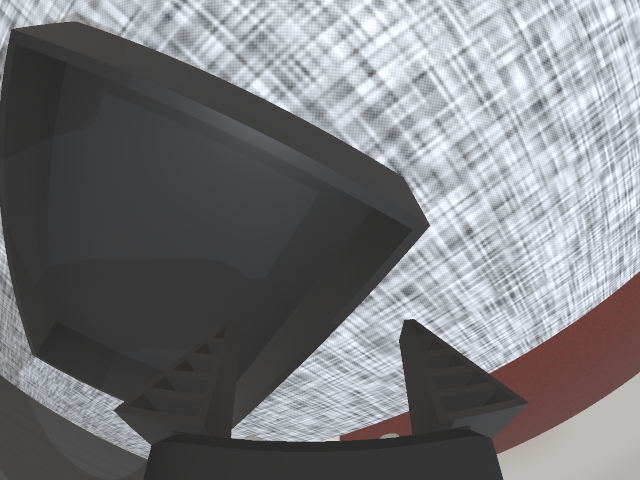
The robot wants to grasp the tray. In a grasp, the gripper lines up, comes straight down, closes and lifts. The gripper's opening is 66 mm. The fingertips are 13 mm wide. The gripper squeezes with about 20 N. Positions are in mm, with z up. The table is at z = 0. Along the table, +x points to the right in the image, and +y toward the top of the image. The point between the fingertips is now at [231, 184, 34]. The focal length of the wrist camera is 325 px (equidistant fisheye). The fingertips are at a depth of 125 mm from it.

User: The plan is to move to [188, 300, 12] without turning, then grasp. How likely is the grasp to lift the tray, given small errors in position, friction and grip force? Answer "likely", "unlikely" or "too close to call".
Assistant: unlikely

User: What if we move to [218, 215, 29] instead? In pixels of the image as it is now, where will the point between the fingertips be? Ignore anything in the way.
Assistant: [281, 265]

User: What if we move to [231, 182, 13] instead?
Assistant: [319, 299]
